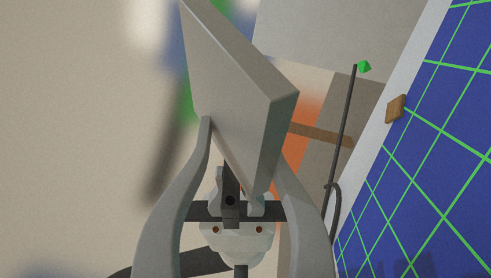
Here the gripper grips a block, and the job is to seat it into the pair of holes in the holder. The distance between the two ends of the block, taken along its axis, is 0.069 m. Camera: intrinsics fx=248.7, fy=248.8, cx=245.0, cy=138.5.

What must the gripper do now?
Tilt the block's tail end 3 degrees left, pivoting on its leading end. Twist it 31 degrees clockwise, as seen from its tail end. Shift the block 3 mm right and 5 mm farther from the camera. Then slide it straight in.

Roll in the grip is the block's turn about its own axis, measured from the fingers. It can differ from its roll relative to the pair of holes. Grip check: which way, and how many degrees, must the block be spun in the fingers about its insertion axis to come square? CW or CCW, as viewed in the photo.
CW 31°

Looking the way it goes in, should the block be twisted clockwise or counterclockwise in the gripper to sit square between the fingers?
It should be twisted clockwise in the gripper.
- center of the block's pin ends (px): (227, 161)
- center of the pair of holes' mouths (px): (232, 161)
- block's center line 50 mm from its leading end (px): (228, 86)
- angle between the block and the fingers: 87 degrees
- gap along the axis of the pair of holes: 9 mm
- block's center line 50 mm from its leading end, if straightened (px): (221, 88)
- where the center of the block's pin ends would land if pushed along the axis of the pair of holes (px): (227, 169)
